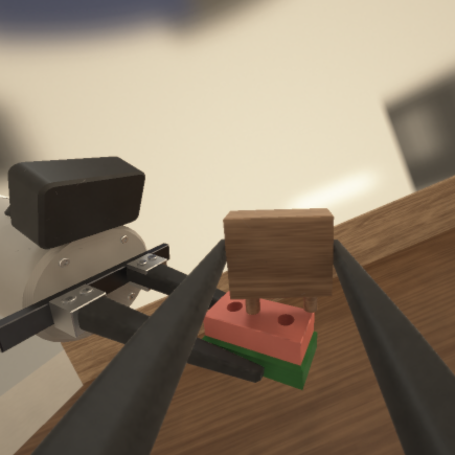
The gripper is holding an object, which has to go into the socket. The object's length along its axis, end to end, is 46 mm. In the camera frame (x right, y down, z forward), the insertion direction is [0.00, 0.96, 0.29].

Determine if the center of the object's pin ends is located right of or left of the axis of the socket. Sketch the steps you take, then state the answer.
Leading end at [282, 310], socket at [259, 312]
Gap along the axis ≈ 2.1 mm
Pushed straight in, it lands at [282, 314]
Its miss has a component of 22.8 px right
Scale that way ≈ 2.17 px/mm
Offset = 22.8 / 2.17 = 10.5 mm
So: right

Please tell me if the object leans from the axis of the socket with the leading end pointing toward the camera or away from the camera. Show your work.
Leading end at [282, 310]
30 mm back along its center line: [279, 249]
If it were straight, that would be at [281, 250]
The difference has a component of 1.2 px away from the camera
At about 0.99 px/mm, that's 1.2 / 0.99 = 1.2 mm
Its back end leans asin(1.2 / 30) = 2° that way, so its leading end points toward the camera
So: toward

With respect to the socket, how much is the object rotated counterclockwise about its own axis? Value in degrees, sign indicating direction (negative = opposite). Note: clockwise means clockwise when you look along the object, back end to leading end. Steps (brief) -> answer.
Across its leading end, its midline runs from [246, 311] to [317, 308]
Matched to the socket, that would run from [250, 303] to [316, 317]
So it's rolled about 22° counterclockwise
So: +22

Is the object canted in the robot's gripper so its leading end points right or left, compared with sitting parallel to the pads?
right

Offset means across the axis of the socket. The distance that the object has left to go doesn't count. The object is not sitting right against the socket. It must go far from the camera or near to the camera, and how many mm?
Far from the camera, by 1.7 mm.

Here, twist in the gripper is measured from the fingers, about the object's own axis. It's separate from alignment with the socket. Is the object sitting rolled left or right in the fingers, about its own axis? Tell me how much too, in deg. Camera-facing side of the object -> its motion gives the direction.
0°

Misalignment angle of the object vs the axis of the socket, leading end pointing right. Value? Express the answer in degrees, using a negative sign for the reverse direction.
+1
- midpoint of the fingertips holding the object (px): [280, 243]
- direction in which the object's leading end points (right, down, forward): [0.03, 0.97, 0.25]
